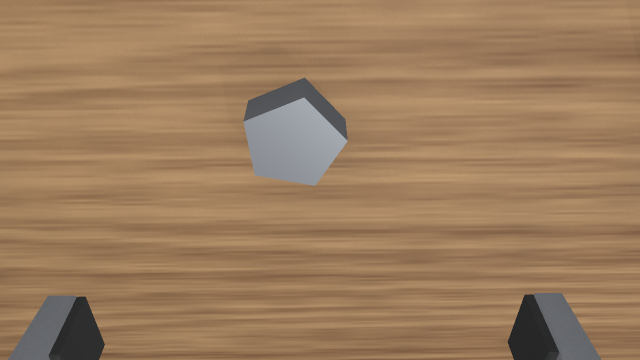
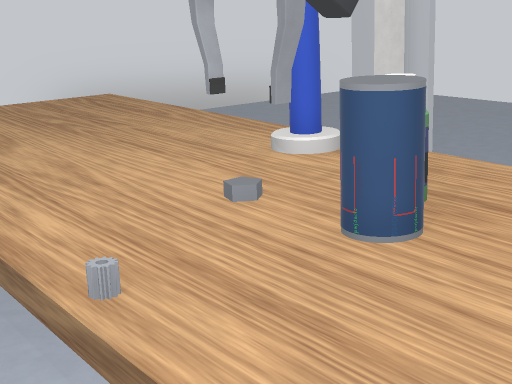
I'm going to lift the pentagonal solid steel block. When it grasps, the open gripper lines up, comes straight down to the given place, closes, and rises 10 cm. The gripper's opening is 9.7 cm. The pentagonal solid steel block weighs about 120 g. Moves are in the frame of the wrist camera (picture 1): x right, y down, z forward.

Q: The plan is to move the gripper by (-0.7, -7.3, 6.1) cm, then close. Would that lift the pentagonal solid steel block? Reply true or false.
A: false
